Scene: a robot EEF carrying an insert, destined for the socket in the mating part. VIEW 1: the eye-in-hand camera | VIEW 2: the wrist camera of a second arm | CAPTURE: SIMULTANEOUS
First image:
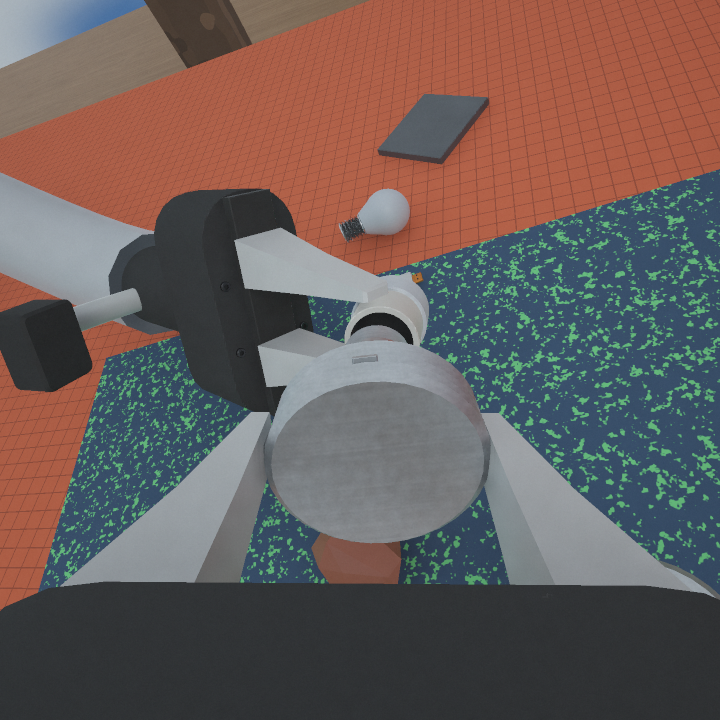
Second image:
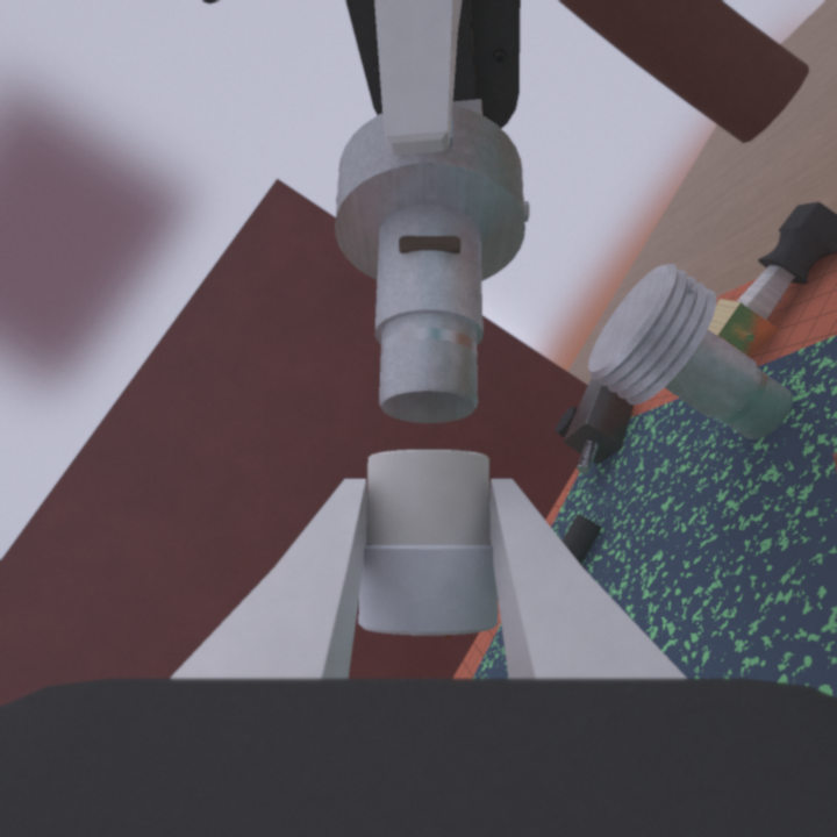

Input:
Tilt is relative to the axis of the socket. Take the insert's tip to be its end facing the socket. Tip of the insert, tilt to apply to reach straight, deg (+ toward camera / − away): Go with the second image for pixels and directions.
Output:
-8°
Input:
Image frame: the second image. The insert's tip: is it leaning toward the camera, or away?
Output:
toward
